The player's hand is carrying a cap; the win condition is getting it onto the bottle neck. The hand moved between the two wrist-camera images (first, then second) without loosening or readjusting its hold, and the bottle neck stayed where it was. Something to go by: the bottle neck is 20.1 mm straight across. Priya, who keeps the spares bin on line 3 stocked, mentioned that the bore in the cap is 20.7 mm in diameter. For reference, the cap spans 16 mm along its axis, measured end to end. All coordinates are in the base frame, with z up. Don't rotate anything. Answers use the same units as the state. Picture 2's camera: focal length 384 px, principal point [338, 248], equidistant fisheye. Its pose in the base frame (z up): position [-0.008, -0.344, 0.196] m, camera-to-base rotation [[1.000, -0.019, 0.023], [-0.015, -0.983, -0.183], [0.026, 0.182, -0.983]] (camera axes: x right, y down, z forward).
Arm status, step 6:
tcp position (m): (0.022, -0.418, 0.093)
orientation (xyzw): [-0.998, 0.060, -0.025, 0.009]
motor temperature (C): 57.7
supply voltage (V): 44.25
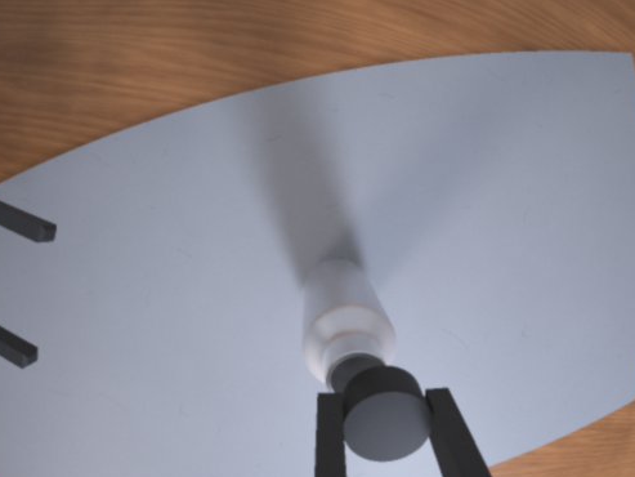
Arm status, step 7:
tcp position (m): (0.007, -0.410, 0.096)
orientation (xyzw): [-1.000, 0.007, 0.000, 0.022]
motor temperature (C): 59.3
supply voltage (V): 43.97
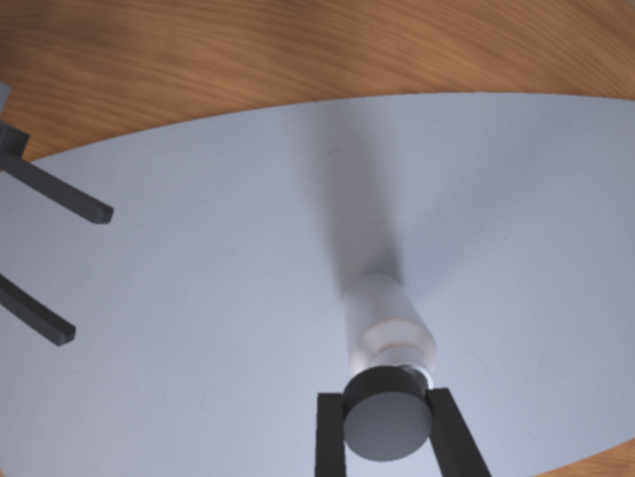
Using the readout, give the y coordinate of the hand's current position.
-0.410
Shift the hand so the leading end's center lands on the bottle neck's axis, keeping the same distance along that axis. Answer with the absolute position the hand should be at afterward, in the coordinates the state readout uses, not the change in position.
(0.015, -0.411, 0.096)
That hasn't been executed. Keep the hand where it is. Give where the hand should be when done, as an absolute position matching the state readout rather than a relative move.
(0.007, -0.410, 0.096)
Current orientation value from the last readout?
[-1.000, 0.007, 0.000, 0.022]
